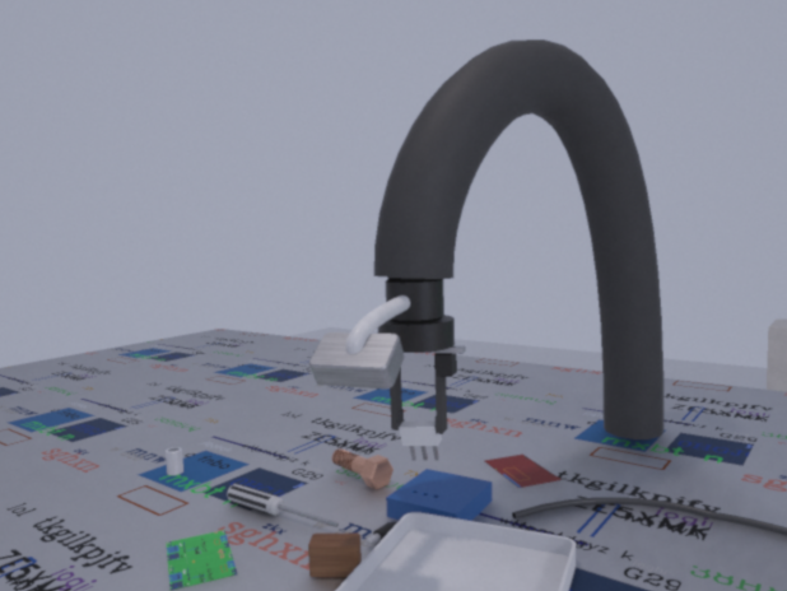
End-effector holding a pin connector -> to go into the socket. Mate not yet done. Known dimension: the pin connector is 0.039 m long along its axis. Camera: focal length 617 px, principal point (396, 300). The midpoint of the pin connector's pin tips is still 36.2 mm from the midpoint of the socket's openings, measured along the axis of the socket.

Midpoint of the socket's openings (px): (425, 493)
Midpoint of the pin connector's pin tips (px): (425, 459)
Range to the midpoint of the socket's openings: 64.9 cm
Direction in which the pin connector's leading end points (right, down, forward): [0.20, 0.95, 0.23]
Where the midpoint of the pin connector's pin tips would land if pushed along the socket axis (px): (426, 494)

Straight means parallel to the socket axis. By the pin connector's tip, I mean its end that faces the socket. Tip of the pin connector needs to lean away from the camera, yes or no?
No

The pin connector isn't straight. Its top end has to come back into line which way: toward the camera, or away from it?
away

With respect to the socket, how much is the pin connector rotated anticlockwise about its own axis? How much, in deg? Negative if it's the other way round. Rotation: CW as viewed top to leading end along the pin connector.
11

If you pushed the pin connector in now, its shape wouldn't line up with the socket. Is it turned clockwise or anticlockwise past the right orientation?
It's turned anticlockwise past it.

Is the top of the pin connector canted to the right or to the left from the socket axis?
Left

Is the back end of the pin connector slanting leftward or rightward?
It slants leftward.

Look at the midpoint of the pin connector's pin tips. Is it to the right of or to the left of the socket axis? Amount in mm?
Right, 1.8 mm

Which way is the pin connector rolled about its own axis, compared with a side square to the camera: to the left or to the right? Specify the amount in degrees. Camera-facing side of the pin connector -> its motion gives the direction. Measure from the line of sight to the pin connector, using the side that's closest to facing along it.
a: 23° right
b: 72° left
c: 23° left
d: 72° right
c

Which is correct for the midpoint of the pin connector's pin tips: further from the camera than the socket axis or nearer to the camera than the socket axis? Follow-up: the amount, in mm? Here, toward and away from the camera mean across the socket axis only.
Unclear from this view: somewhere between 11.0 mm nearer and 2.0 mm further. A closer look or another angle would help.
